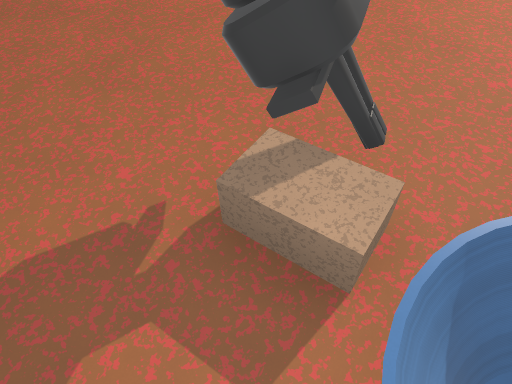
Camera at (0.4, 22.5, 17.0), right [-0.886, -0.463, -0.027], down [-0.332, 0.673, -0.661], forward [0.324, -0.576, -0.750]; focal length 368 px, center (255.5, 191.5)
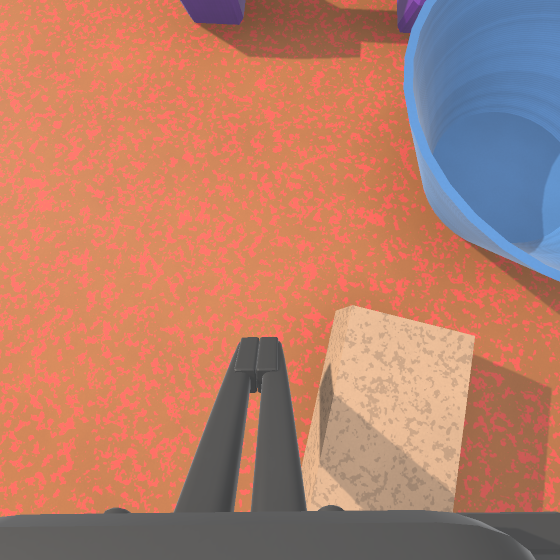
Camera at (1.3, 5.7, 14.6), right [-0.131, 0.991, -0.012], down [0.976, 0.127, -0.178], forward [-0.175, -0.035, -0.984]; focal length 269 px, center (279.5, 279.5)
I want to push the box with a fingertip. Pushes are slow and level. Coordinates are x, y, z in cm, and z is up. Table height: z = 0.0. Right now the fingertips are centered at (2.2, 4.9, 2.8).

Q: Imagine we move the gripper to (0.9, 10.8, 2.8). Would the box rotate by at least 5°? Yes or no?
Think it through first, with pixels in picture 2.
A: The push goes from (260, 347) to (402, 335).
In picture 2, it goes mostly right.
The center of mass is at (379, 408). Projected to the push's height, it's at (388, 415).
The push's line passes above the center of mass.
Pushing right, above the center of mass, turns it clockwise.
Answer: Yes

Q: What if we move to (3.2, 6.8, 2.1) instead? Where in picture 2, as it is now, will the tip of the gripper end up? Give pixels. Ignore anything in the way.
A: (301, 376)

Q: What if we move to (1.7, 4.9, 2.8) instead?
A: (261, 336)

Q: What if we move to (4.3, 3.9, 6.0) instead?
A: (210, 421)
